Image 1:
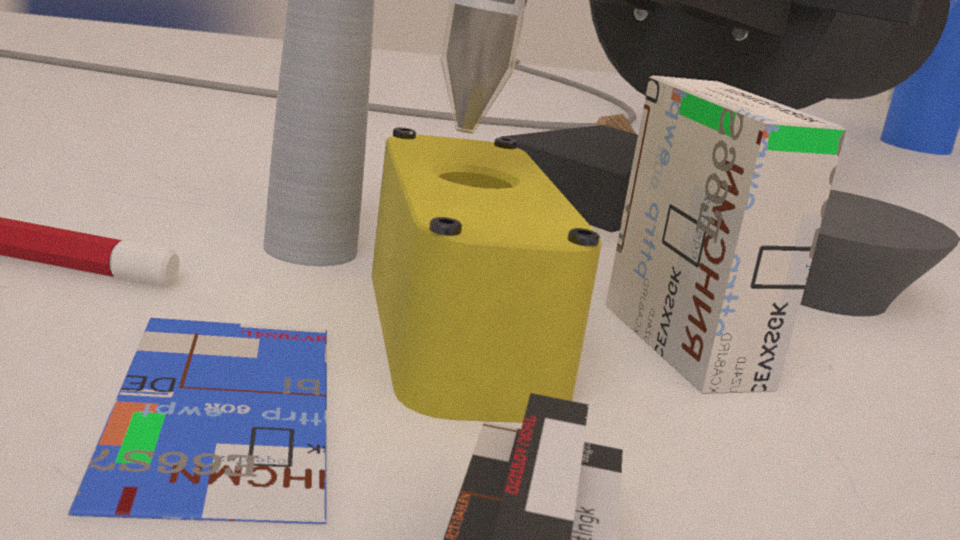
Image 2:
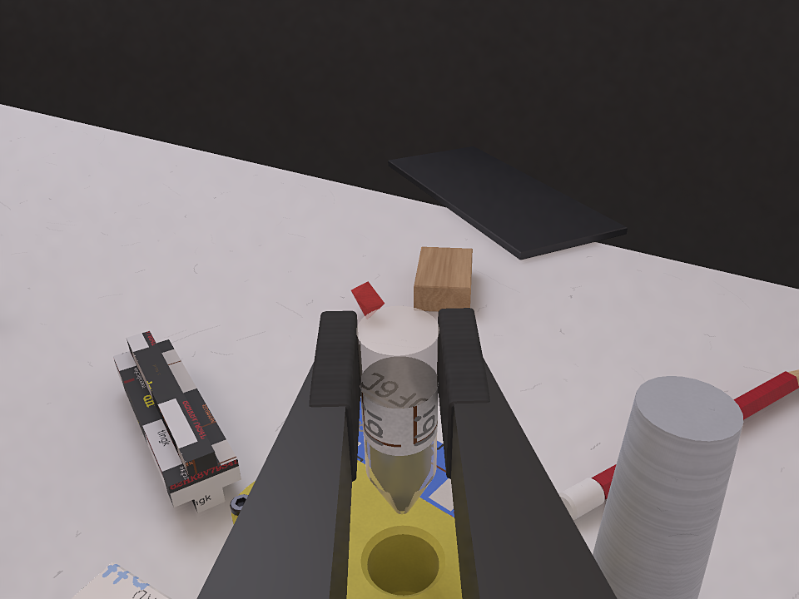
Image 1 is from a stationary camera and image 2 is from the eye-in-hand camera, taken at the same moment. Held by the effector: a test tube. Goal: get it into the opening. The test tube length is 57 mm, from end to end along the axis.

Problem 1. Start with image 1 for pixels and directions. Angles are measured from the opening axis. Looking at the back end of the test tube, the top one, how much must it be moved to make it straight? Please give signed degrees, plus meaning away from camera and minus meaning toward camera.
-2.8°
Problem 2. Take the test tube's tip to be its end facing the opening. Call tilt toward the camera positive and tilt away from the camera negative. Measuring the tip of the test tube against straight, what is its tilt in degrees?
+2.8°
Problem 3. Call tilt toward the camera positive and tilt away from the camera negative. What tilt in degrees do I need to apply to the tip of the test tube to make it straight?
-2.8°
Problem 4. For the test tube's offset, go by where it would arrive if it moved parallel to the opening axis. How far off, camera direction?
5.2 mm too close to the camera.
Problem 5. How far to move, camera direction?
5.2 mm away from the camera.
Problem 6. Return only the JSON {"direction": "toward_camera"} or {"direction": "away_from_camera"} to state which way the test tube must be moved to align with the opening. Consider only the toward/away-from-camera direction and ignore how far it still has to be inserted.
{"direction": "away_from_camera"}
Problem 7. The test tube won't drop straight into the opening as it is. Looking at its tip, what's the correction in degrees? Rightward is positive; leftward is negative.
+2.5°
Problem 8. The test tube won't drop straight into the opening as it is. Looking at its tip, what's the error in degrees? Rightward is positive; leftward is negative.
-2.5°
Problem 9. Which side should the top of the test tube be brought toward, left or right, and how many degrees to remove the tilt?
Left, 2.5°
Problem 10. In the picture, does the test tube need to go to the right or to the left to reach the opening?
It needs to go to the right.
